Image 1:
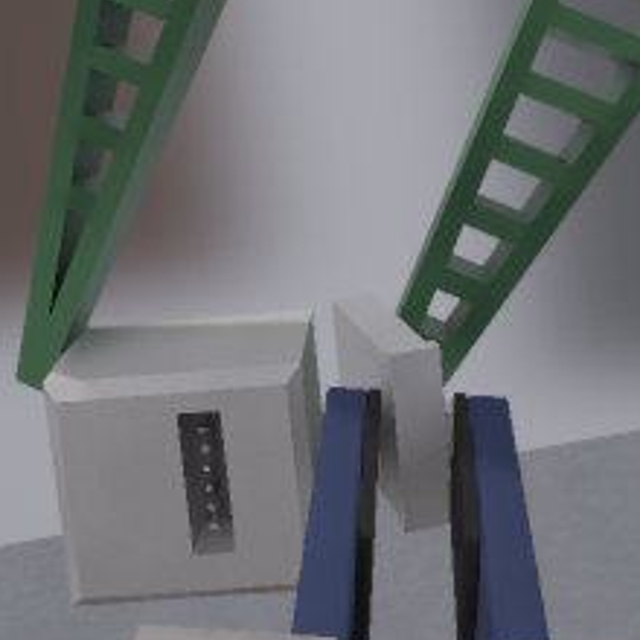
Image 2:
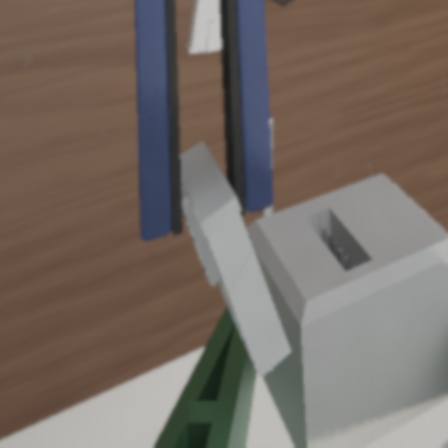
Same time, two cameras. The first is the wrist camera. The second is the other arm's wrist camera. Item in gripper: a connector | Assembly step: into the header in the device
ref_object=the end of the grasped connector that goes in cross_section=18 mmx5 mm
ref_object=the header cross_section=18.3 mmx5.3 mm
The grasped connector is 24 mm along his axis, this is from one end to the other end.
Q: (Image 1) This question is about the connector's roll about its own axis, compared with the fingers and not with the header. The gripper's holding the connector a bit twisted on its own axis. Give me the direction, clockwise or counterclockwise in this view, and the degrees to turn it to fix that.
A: Clockwise, 8°

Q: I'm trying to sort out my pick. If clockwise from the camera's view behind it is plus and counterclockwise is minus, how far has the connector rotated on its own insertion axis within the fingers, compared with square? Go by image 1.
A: -8°

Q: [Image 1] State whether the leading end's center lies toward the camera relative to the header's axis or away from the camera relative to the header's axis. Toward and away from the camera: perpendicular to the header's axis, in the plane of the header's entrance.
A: toward

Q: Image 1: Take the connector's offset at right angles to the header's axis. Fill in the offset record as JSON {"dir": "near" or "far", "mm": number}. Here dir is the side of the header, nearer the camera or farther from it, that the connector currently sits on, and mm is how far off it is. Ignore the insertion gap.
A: {"dir": "near", "mm": 18.8}

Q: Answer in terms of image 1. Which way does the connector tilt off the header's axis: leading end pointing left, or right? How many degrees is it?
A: left, 17°

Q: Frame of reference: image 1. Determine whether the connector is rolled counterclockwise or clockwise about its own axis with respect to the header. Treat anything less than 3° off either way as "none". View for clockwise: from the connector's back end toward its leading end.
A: none

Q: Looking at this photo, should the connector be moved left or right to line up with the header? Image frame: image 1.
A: It should be moved left.

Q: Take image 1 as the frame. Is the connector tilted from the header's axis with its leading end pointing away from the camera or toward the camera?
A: away

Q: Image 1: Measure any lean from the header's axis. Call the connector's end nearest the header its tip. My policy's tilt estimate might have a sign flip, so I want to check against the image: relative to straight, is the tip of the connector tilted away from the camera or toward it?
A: The tip is tilted away from the camera.

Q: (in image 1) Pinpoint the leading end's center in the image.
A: (357, 368)

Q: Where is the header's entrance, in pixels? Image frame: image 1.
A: (206, 483)

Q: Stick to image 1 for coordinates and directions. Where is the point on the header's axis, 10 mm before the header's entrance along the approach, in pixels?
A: (195, 520)

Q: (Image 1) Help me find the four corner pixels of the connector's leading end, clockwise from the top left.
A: (330, 299), (371, 292), (384, 435), (344, 443)

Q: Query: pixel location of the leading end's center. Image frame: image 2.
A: (256, 325)

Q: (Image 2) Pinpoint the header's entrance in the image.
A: (336, 237)

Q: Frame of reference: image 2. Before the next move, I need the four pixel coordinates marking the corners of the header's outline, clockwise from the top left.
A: (304, 217), (329, 207), (373, 259), (345, 271)

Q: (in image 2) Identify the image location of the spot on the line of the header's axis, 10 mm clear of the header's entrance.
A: (333, 178)

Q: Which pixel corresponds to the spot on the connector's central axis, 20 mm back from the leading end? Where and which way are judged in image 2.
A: (211, 204)

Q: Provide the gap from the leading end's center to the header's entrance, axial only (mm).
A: 0.8 mm

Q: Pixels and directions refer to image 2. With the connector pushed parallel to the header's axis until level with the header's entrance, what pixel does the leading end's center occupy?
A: (256, 331)

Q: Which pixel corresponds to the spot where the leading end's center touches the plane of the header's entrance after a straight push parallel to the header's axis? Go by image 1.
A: (358, 365)

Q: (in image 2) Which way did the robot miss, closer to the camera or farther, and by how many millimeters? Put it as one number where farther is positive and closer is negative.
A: -19.4 mm

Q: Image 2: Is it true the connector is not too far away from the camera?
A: Yes

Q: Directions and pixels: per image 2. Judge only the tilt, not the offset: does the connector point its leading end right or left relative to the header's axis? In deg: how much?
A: right, 17°

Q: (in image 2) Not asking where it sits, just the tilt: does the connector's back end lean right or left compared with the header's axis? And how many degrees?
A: left, 17°

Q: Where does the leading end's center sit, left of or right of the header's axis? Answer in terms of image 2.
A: left
